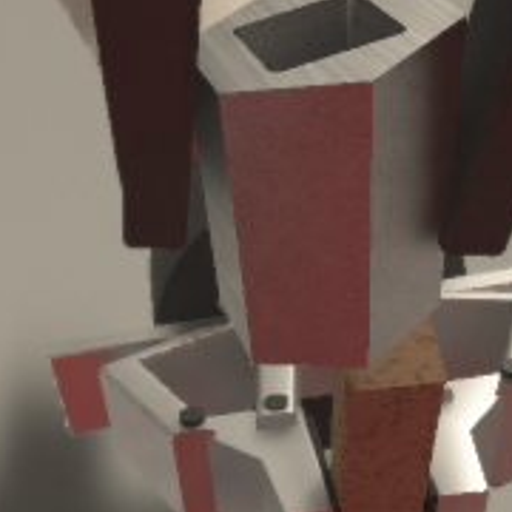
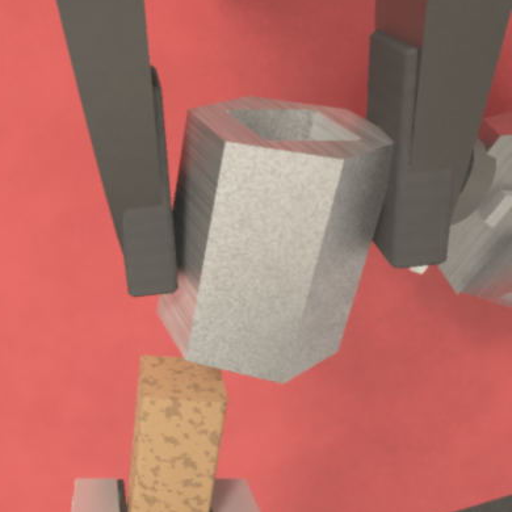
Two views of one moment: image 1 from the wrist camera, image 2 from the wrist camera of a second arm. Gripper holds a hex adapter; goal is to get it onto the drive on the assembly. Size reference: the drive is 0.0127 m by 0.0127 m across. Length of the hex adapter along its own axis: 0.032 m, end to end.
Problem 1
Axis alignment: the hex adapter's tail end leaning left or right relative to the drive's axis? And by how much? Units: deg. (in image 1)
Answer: left, 3°
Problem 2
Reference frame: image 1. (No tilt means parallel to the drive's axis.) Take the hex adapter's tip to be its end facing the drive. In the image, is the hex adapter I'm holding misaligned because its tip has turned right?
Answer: Yes
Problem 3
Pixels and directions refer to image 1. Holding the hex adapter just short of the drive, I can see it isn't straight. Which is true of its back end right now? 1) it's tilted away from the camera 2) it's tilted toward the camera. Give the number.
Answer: 1
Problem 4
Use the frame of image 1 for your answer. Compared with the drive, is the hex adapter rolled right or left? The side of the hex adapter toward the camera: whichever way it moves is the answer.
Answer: right
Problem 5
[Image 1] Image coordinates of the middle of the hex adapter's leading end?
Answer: (325, 306)
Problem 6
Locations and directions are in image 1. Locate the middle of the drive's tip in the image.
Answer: (388, 353)
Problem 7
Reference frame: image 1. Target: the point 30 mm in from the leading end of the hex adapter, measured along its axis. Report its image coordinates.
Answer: (316, 50)
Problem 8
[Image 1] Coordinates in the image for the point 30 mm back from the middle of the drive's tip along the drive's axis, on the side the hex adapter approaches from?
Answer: (411, 131)
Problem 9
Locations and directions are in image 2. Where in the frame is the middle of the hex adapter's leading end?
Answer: (244, 332)
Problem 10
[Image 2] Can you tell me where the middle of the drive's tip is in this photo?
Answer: (182, 377)
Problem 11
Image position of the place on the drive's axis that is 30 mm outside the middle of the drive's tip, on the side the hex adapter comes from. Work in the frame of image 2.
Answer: (205, 194)
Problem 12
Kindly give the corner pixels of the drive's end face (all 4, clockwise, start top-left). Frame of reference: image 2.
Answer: (140, 355), (218, 359), (228, 402), (143, 397)
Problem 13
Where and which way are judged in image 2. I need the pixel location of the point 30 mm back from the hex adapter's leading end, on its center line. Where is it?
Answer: (288, 137)
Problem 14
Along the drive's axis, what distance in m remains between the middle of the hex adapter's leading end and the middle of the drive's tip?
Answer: 0.009 m
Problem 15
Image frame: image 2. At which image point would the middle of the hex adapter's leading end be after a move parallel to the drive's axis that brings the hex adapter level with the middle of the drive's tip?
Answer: (235, 381)
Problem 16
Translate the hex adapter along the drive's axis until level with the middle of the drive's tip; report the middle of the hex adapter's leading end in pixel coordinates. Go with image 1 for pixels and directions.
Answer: (324, 358)
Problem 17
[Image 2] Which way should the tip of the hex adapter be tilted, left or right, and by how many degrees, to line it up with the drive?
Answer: Right, 3 degrees
